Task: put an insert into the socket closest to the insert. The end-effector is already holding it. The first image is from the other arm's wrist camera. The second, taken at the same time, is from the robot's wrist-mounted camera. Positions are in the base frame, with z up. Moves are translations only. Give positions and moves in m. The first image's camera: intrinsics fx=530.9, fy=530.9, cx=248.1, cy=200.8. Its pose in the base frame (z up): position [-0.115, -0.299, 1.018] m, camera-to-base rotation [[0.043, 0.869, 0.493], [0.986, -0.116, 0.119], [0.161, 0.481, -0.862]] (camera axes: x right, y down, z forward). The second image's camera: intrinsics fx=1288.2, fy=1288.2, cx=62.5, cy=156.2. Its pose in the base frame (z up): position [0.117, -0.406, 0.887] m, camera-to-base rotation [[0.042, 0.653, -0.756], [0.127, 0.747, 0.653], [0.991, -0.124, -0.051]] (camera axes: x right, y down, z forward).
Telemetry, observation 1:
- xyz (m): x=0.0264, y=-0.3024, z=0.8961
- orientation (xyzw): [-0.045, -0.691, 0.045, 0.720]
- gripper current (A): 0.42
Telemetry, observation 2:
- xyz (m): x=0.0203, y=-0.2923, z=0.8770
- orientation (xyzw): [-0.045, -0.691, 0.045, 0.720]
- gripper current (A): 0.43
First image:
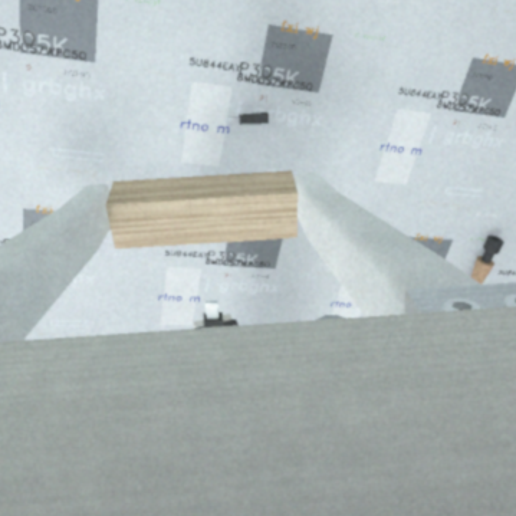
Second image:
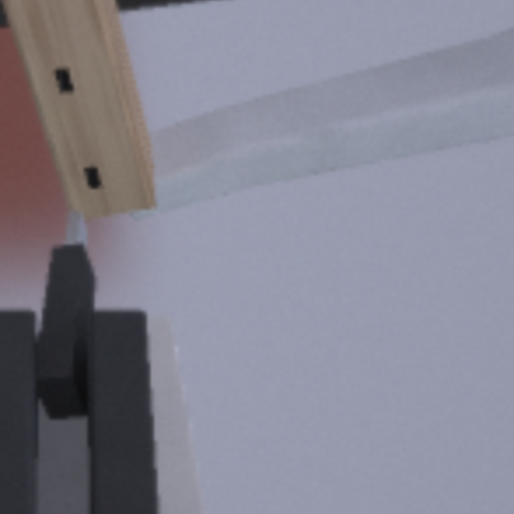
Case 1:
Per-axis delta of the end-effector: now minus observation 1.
x=-0.0061, y=0.0101, z=-0.0191
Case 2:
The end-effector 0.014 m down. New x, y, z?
x=0.0203, y=-0.2923, z=0.8630
